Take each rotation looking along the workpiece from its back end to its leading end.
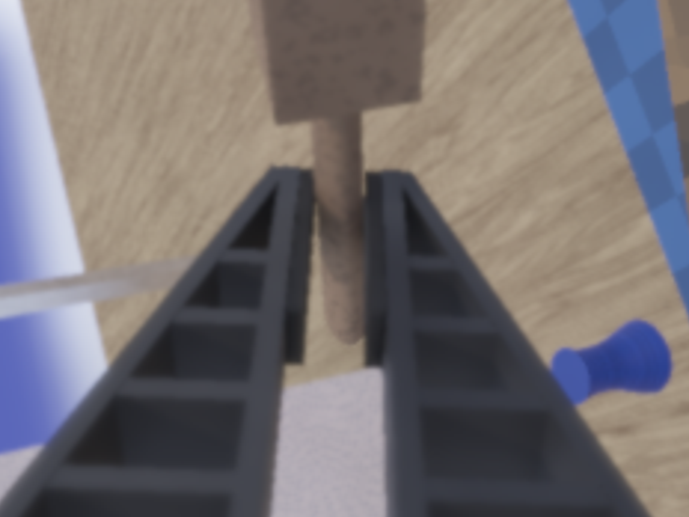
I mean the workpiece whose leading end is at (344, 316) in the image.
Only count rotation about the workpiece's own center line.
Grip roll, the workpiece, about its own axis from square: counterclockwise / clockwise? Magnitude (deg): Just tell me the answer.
Counterclockwise, 13.7°
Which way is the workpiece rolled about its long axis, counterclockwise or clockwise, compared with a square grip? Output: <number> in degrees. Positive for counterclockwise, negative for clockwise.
13.7
